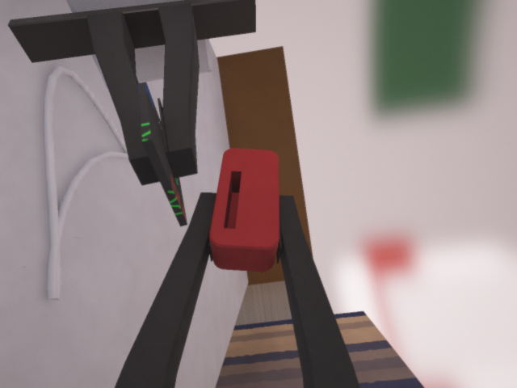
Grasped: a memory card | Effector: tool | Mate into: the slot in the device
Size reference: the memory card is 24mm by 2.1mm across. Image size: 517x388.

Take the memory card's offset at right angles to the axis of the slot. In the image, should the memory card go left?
No
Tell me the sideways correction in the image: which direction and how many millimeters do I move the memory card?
Right, 17.5 mm
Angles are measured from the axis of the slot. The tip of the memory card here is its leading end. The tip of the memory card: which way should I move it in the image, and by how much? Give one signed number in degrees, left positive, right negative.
5°
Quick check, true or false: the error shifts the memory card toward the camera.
True
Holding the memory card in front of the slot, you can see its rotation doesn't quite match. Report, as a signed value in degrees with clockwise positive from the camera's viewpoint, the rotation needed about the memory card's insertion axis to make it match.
+19 degrees
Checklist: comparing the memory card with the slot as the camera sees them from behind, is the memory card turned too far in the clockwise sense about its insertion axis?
No
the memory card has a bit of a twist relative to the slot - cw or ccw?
ccw
